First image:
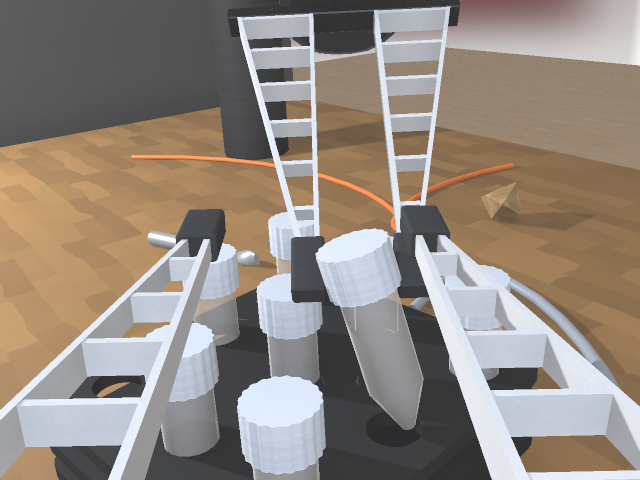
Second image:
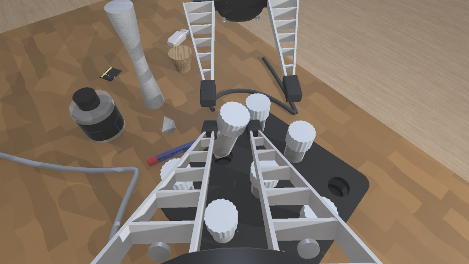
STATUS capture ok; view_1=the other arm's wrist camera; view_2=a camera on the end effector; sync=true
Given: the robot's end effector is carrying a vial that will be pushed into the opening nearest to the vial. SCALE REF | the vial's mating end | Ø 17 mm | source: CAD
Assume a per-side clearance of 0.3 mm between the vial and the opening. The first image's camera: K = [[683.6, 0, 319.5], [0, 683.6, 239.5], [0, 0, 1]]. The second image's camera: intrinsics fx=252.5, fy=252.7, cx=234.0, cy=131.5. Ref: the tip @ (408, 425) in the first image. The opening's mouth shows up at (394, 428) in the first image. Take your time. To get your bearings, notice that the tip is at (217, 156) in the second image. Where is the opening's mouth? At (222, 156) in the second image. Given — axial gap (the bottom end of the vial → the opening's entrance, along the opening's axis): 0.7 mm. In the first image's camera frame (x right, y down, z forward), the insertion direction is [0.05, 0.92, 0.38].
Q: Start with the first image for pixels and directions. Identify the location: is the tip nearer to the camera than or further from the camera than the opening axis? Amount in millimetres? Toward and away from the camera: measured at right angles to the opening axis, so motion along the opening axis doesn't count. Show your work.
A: The first image: tip at (408, 425), opening at (394, 428)
The second image: tip at (217, 156), opening at (222, 156)
Let g be the gap along the axis, d the offset away from the first image's camera, and s the offset to the right in the first image
s ≈ 4.4 mm
In the first image it looks 0.9 mm out along the axis: 0.79 g + 0.62 d - 0.01 s = 0.9
In the second image it looks 0.5 mm out along the axis: 0.51 g - 0.85 d + 0.15 s = 0.5
Solving: g = 0.7 mm, d = 0.6 mm
So: 0.6 mm further
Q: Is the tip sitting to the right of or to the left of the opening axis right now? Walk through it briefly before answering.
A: Tip at (408, 425), opening at (394, 428)
Gap along the axis ≈ 0.7 mm
Pushed straight in, it lands at (408, 427)
Its miss has a component of 14.4 px to the right
Scale that way ≈ 3.28 px/mm
Offset = 14.4 / 3.28 = 4.4 mm
So: right
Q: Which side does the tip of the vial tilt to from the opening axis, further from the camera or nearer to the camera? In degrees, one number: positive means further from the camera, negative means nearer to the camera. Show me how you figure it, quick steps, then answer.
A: If it were straight, the vial would be seen about 52° from end-on
It's seen about 54° from end-on
Its top leans 54 - 52 = 2° further from the camera, so its tip points nearer to the camera
So: -2
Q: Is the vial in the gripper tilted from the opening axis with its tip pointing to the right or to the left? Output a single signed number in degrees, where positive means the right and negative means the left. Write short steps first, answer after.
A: Tip at (408, 425)
50 mm back along its center line: (363, 282)
If it were straight, that would be at (408, 278)
The difference has a component of 45.2 px to the left
At about 3.58 px/mm, that's 45.2 / 3.58 = 12.6 mm
Its top leans asin(12.6 / 50) = 15° that way, so its tip points to the right
So: 15
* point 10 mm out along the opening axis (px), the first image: (393, 401)
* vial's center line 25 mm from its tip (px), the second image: (223, 141)
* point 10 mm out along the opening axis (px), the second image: (222, 150)
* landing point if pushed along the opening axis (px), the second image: (217, 156)
